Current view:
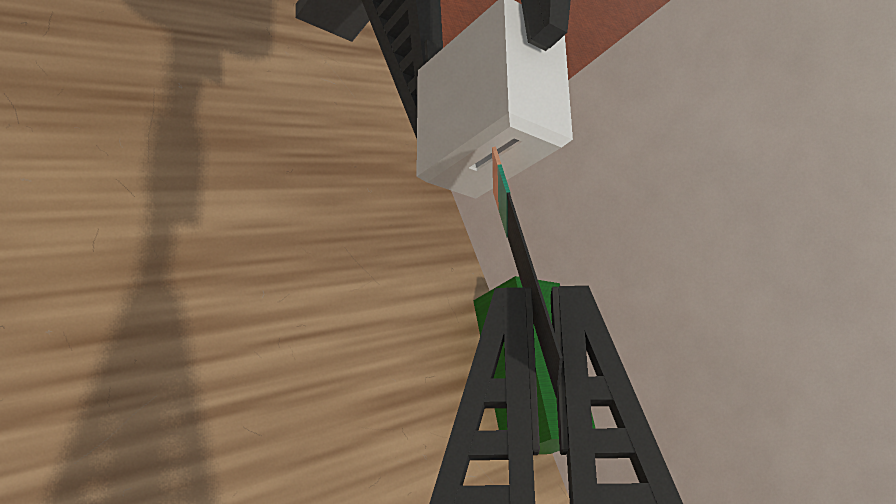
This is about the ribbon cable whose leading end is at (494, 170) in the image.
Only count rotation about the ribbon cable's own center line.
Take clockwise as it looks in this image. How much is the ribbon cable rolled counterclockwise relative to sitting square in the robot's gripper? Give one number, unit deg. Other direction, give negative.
-0.2
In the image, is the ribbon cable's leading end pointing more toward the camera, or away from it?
Away
